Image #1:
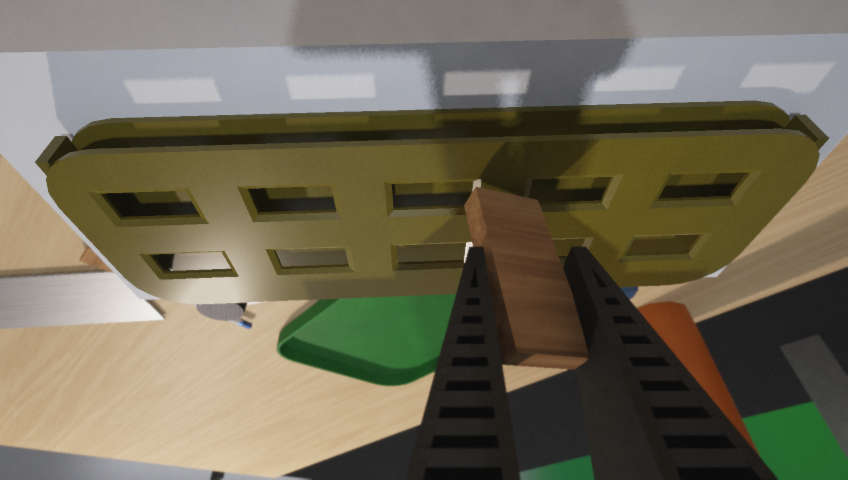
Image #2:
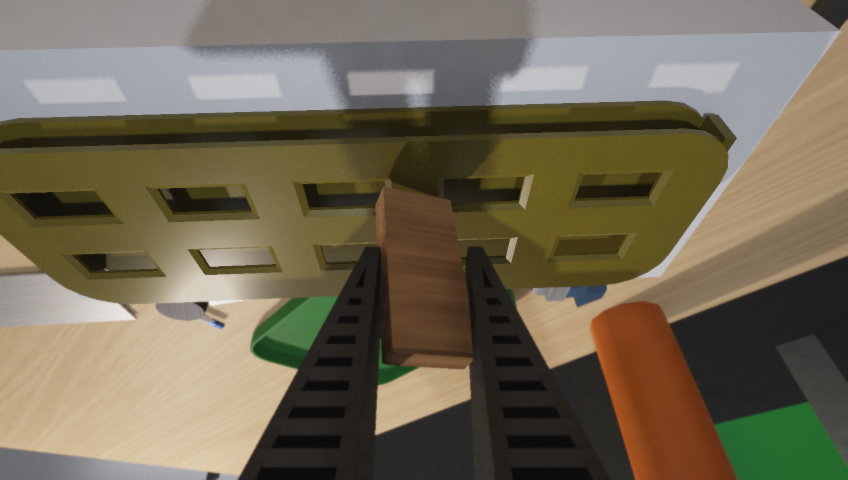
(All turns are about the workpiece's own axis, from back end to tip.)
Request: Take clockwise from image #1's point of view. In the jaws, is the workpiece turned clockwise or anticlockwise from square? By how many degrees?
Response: 21 degrees clockwise
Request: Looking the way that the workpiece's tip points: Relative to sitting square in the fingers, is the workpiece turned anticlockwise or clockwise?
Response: Clockwise
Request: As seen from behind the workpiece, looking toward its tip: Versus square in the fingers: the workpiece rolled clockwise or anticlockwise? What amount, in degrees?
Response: 21 degrees clockwise
